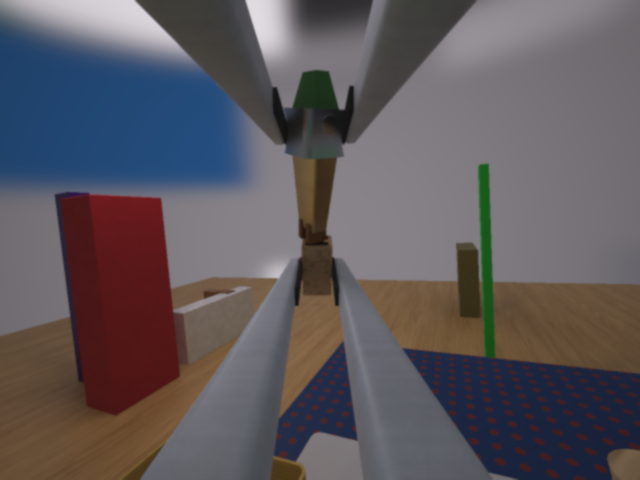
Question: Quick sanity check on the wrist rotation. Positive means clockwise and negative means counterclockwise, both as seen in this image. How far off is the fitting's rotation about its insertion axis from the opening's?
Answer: -31.5°
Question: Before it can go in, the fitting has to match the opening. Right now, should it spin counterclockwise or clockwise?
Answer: clockwise
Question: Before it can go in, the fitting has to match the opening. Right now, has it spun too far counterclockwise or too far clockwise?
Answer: counterclockwise
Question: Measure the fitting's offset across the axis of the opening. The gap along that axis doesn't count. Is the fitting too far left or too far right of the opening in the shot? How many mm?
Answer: Left, 2 mm
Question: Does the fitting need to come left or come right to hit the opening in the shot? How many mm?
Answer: Right, 2 mm
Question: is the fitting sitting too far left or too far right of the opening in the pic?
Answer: too far left
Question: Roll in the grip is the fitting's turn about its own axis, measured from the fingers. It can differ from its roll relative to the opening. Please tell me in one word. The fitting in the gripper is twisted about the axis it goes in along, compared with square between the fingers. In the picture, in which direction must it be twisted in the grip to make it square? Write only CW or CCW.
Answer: CW
